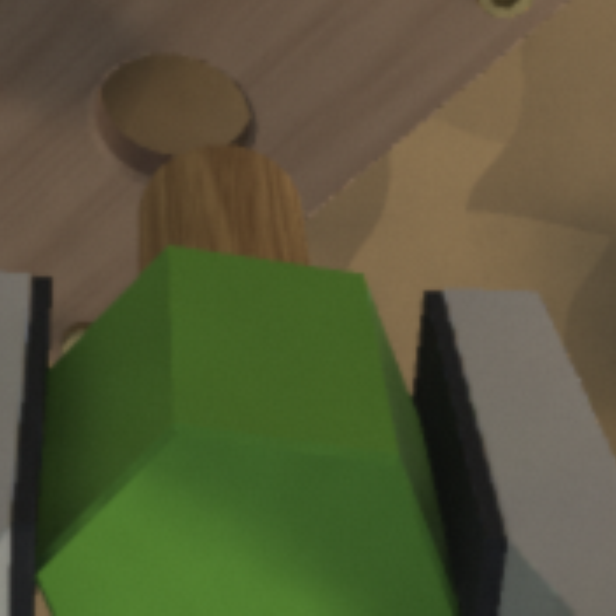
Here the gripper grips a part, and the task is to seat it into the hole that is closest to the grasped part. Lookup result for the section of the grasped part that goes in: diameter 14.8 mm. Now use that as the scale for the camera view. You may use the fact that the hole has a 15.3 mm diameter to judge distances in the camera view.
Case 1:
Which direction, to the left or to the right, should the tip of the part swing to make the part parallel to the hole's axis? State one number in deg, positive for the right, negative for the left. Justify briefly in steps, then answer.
Tip at (219, 216)
30 mm back along its center line: (237, 451)
If it were straight, that would be at (182, 487)
The difference has a component of 48.5 px to the right
At about 13.42 px/mm, that's 48.5 / 13.42 = 3.6 mm
Its back end leans asin(3.6 / 30) = 7° that way, so its tip points to the left
Answer: +7

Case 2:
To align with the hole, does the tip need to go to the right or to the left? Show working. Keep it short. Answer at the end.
Tip at (219, 216), hole at (171, 123)
Gap along the axis ≈ 12.4 mm
Pushed straight in, it lands at (232, 129)
Its miss has a component of 60.8 px to the right
Scale that way ≈ 10.36 px/mm
Offset = 60.8 / 10.36 = 5.9 mm
Answer: Left

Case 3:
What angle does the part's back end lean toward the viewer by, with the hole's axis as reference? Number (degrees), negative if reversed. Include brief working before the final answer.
If it were straight, the part would be seen about 41° from end-on
It's seen about 34° from end-on
Its back end leans 41 - 34 = 7° toward the viewer, so its tip points away from the viewer
Answer: +7
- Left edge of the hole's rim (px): (94, 109)
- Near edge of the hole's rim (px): (181, 59)
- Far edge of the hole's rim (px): (162, 184)
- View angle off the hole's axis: 39 deg
